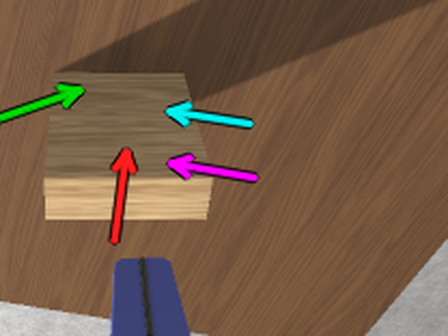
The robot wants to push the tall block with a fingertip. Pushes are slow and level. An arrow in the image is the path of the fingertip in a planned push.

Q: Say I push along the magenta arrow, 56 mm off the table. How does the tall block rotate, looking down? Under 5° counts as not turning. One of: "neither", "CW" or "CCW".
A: neither

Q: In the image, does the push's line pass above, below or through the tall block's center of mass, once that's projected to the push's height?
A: Through it

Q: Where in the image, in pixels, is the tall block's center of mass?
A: [121, 138]

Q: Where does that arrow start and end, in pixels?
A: From [254, 177] to [172, 163]
